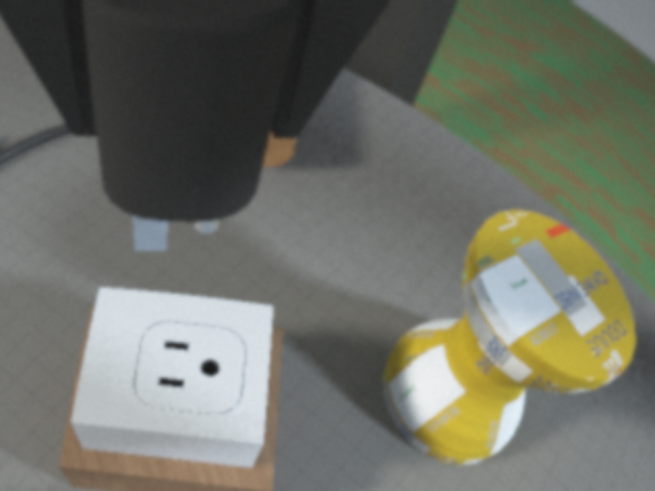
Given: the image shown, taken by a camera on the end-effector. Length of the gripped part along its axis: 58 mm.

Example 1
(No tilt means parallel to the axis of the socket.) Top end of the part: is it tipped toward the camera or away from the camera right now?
toward
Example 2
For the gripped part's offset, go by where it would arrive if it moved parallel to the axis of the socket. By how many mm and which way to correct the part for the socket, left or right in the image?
4.7 mm right
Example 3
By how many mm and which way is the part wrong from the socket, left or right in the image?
4.7 mm left
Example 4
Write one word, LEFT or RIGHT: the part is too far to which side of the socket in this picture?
LEFT
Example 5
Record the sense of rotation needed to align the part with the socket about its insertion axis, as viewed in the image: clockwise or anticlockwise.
clockwise
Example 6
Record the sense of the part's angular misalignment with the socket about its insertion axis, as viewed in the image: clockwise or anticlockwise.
anticlockwise
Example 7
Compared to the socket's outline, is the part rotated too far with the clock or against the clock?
against
